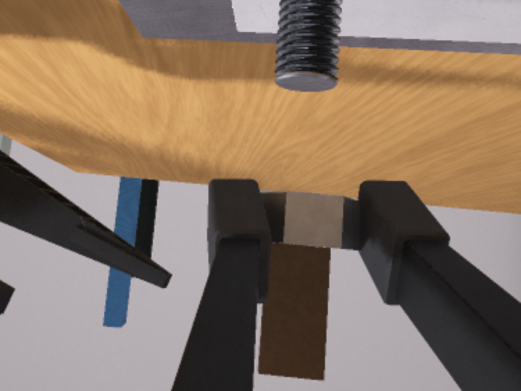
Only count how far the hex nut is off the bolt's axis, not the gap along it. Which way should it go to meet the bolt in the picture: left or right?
Left
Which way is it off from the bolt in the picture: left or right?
Right
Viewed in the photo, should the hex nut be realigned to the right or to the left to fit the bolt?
Left
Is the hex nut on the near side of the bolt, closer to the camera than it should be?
No
